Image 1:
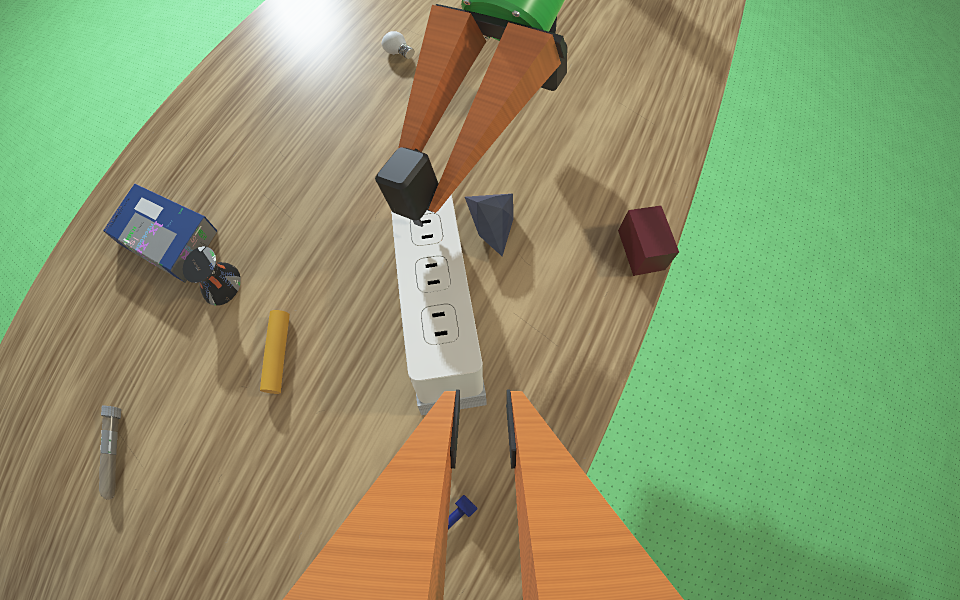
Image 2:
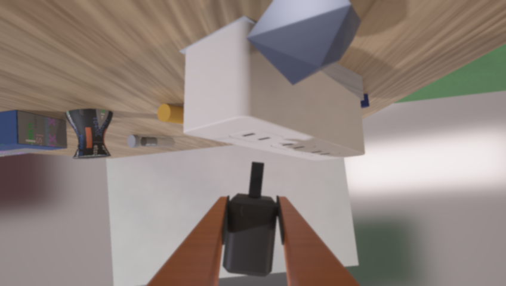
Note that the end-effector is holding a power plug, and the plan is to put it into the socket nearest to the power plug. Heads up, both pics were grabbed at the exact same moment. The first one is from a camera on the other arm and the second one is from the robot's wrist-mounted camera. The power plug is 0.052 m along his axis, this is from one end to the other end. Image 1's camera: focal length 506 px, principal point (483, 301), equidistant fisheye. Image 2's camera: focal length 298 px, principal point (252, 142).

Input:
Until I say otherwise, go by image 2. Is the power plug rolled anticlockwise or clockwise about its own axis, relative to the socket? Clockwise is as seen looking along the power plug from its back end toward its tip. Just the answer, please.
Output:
Clockwise
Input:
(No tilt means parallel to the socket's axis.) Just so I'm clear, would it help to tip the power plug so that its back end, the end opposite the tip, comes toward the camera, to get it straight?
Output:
Yes
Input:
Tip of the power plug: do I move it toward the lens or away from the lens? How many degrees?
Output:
Away from the lens, 6°
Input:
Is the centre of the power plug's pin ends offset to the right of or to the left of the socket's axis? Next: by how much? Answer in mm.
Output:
Right, 0.5 mm
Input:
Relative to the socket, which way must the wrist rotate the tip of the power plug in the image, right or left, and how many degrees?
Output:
Left, 7 degrees
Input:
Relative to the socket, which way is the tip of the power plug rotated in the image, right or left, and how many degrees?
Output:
Right, 7 degrees
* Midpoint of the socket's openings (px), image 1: (426, 229)
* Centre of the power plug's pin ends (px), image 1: (424, 217)
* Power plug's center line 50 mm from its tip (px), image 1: (401, 167)
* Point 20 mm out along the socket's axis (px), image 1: (423, 210)
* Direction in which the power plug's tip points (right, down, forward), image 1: [0.17, 0.44, 0.88]
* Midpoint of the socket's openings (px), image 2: (256, 136)
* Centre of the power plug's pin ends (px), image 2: (258, 162)
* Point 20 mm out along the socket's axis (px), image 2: (257, 175)
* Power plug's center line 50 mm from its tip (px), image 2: (247, 262)
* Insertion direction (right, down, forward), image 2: [-0.02, -0.98, 0.20]
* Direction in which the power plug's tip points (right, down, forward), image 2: [0.11, -0.99, 0.09]
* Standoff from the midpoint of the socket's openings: 13.4 mm
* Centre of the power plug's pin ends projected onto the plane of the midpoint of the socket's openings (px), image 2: (257, 137)
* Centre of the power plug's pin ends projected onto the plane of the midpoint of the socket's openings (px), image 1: (426, 230)
